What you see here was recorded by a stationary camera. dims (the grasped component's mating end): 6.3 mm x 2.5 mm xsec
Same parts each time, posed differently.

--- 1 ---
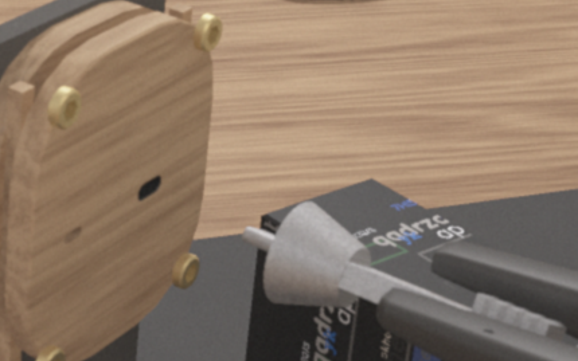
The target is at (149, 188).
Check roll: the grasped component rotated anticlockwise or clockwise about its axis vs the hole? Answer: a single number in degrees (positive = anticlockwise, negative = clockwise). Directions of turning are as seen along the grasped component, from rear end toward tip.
-30
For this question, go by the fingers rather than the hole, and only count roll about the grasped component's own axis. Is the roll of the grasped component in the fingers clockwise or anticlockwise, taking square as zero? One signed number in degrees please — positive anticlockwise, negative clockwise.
-30
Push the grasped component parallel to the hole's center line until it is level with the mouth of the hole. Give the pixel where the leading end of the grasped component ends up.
(117, 180)
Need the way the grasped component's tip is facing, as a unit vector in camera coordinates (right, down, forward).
[-0.75, -0.27, 0.60]
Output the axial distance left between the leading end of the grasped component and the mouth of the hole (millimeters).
25.3

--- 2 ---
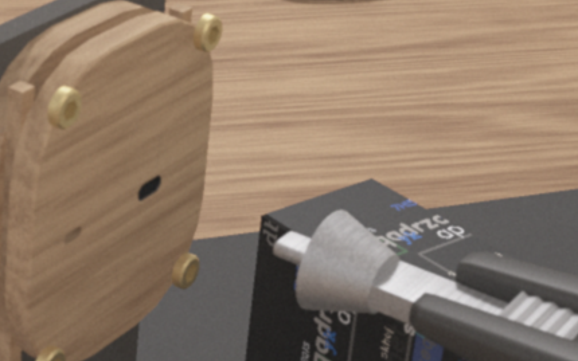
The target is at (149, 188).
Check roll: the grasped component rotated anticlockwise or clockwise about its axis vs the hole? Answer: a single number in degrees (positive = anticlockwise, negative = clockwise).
0
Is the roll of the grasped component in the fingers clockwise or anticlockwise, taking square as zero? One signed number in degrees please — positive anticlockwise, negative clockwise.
0
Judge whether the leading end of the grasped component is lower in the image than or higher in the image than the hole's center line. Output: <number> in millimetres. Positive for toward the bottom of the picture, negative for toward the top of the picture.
0.1
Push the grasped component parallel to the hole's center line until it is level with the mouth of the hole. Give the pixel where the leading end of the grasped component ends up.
(149, 188)
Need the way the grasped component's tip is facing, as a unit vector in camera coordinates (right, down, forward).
[-0.75, -0.27, 0.60]
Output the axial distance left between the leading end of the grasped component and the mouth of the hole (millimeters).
25.7

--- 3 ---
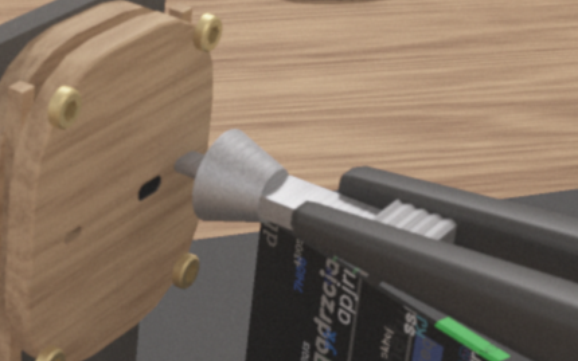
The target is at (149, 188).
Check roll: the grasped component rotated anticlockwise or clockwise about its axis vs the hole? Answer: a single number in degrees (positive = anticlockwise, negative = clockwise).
0
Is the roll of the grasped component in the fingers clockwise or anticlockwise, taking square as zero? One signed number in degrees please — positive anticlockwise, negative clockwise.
0
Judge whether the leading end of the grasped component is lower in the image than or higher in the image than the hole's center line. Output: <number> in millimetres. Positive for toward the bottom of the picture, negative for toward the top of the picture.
-6.5
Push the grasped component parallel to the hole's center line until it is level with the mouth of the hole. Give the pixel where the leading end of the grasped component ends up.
(179, 159)
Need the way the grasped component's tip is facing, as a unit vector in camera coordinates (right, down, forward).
[-0.75, -0.27, 0.60]
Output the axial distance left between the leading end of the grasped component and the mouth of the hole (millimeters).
0.9

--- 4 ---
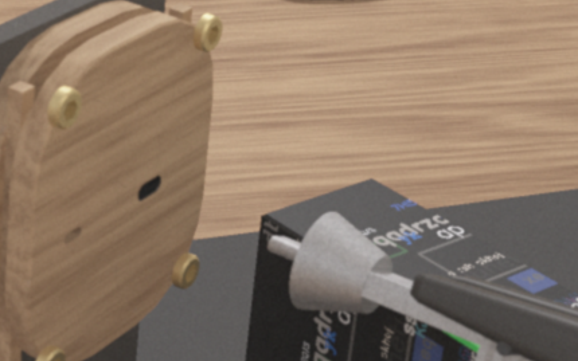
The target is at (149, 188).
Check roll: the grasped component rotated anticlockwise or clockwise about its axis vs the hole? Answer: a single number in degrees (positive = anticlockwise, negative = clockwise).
-26
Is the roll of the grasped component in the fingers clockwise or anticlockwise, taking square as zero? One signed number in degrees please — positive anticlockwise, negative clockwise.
0
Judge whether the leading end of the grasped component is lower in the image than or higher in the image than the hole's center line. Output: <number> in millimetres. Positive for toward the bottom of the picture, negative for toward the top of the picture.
0.6
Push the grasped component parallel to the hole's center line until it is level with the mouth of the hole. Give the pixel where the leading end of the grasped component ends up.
(151, 192)
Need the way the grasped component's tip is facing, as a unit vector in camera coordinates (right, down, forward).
[-0.75, -0.27, 0.60]
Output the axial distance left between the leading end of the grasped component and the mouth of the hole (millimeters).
24.3

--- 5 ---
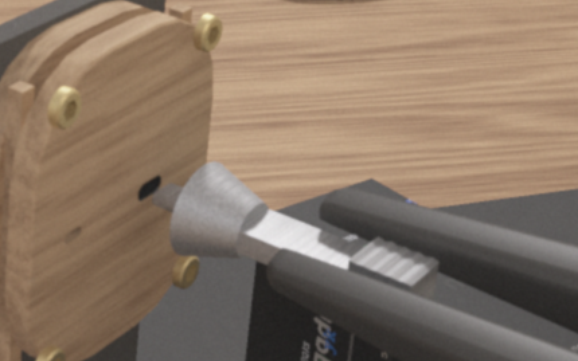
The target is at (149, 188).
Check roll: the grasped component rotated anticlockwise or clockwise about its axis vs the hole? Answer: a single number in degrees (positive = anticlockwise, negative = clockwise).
0
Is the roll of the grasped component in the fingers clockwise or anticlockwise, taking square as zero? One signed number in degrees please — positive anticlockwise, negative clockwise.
-15
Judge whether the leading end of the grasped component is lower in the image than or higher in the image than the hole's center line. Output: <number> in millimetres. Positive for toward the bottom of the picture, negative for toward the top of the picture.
0.1
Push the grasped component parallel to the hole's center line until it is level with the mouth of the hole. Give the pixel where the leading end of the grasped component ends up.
(149, 188)
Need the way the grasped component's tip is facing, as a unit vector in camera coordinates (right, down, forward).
[-0.75, -0.27, 0.60]
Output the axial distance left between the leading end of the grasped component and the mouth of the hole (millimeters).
2.5

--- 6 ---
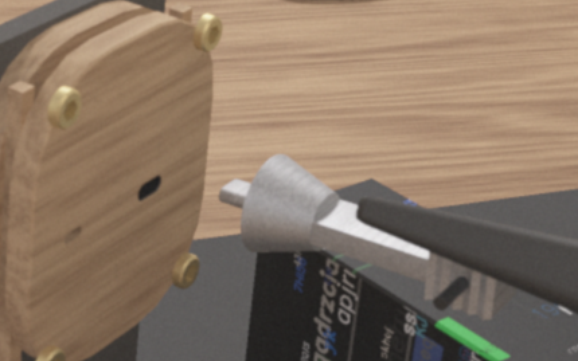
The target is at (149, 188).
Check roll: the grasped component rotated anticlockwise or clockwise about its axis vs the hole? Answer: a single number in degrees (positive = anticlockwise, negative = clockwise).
0
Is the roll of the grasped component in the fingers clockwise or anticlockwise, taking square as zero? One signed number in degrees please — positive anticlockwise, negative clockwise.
31
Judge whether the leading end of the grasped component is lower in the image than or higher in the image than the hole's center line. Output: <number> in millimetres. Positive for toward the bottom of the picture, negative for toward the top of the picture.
-4.5
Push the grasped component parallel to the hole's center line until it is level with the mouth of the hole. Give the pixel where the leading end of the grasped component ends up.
(159, 163)
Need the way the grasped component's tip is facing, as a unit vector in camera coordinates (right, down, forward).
[-0.77, -0.21, 0.61]
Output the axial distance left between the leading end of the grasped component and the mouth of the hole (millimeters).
13.5

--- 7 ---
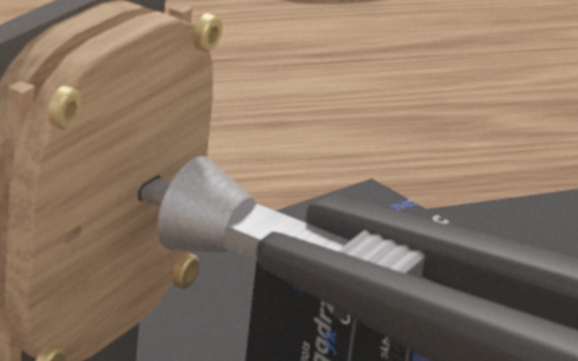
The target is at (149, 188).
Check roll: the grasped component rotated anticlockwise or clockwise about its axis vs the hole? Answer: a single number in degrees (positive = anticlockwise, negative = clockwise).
0
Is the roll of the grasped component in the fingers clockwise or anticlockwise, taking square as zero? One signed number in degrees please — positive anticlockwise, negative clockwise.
0
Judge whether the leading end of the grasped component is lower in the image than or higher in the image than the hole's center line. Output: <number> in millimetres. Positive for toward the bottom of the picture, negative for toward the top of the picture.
0.0
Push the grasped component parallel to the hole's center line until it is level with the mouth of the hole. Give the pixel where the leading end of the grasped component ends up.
(149, 188)
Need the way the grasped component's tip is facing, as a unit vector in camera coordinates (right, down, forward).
[-0.75, -0.27, 0.60]
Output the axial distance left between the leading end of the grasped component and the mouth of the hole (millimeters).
0.1

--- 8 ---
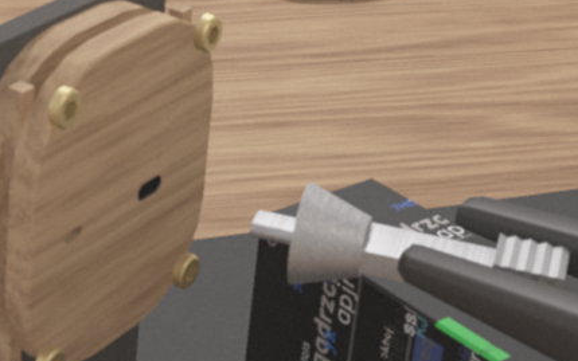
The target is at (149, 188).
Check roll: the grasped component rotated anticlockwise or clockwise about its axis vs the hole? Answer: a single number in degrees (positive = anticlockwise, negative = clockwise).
0
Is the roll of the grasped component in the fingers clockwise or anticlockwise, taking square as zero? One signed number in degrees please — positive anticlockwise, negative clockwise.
0
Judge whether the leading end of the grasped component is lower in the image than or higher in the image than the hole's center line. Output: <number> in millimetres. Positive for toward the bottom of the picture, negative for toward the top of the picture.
-1.2
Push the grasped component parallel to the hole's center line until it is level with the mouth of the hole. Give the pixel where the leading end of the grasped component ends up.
(149, 180)
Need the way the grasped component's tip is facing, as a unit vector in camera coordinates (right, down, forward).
[-0.91, -0.17, 0.37]
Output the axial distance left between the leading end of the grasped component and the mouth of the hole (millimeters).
20.5
